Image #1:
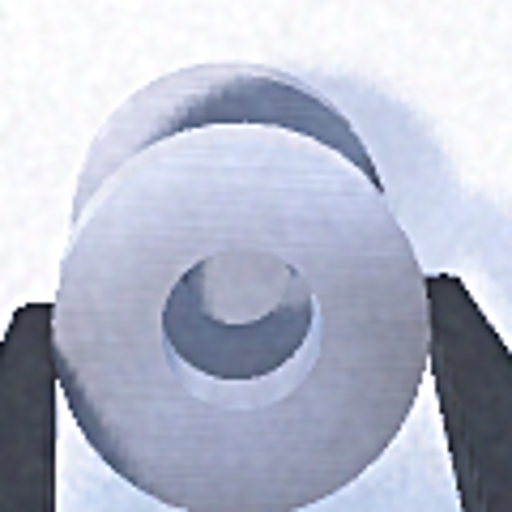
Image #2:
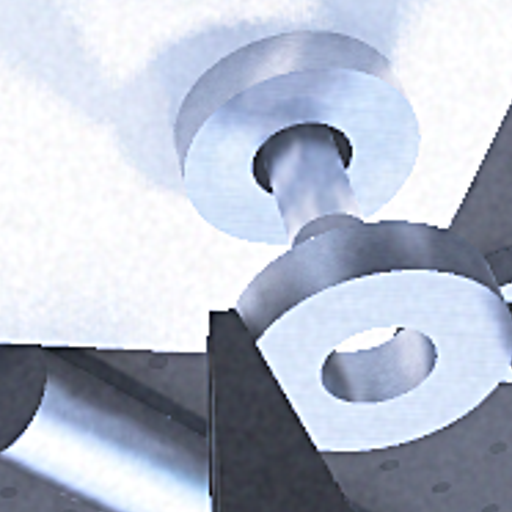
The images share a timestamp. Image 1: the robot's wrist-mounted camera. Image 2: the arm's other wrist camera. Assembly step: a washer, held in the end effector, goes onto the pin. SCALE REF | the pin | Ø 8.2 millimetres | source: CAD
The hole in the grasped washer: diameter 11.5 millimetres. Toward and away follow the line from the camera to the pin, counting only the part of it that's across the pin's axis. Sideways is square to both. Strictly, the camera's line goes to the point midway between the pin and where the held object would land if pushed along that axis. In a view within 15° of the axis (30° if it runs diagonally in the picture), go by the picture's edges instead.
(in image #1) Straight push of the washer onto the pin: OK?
Yes. It's lined up and straight, so guide it straight on.
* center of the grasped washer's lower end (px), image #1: (237, 303)
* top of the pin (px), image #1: (236, 271)
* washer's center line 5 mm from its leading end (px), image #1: (240, 322)
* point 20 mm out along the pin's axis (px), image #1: (250, 344)
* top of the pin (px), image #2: (330, 241)
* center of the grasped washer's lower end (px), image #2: (359, 313)
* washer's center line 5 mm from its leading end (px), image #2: (373, 351)
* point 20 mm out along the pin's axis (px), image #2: (383, 389)
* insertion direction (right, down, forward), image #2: [-0.07, -0.65, 0.76]
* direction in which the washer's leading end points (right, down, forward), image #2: [-0.07, -0.64, 0.76]
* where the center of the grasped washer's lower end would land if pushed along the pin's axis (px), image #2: (334, 242)
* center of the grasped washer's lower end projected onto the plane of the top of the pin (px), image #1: (230, 268)
